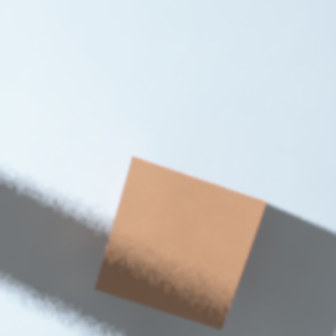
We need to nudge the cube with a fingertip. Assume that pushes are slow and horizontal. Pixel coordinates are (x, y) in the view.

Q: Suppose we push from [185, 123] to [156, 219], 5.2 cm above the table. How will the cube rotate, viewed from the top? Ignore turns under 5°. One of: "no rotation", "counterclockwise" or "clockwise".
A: counterclockwise

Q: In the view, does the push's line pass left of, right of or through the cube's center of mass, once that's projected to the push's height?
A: Left of it

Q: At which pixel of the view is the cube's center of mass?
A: [181, 239]

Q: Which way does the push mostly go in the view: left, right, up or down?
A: down
